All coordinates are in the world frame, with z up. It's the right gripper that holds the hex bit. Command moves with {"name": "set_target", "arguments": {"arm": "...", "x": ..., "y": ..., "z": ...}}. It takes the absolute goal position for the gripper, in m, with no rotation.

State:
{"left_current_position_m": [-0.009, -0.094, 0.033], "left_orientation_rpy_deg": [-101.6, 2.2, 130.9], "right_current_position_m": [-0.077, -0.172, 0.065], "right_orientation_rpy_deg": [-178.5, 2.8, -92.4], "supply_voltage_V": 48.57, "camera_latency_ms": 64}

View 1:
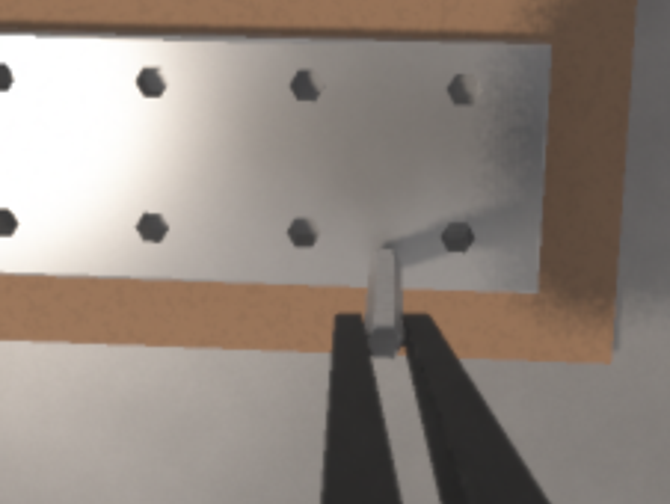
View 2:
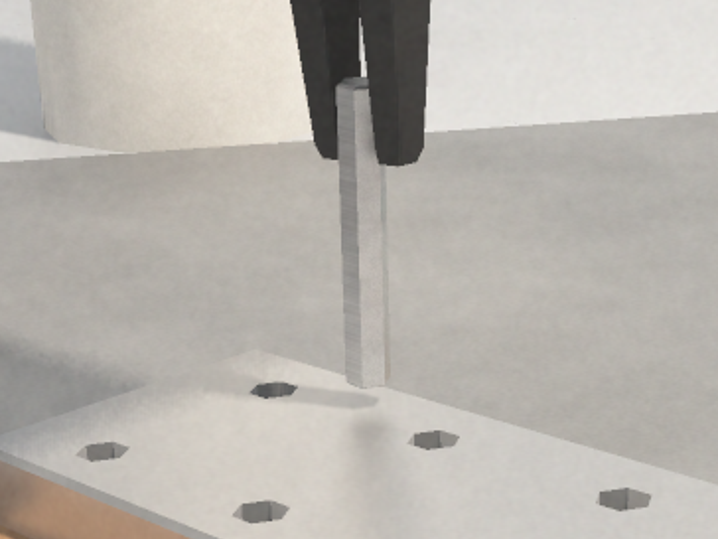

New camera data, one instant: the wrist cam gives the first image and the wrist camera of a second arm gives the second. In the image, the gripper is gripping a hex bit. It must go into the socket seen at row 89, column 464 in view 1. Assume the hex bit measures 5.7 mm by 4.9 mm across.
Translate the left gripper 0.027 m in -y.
{"name": "set_target", "arguments": {"arm": "left", "x": -0.009, "y": -0.121, "z": 0.033}}

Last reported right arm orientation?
[-178.5, 2.8, -92.4]
